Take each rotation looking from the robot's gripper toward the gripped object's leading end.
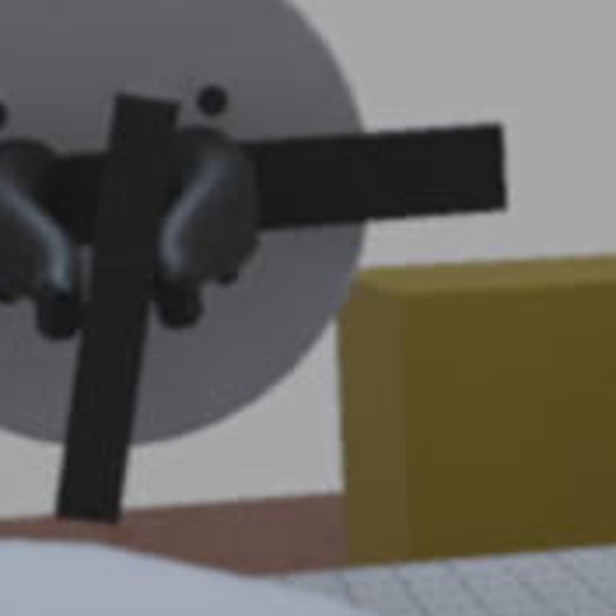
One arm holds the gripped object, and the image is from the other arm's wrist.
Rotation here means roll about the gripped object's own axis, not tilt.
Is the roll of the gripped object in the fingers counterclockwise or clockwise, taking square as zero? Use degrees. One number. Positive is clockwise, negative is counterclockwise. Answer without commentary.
-13

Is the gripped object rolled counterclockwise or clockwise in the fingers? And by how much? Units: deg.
Counterclockwise, 13°
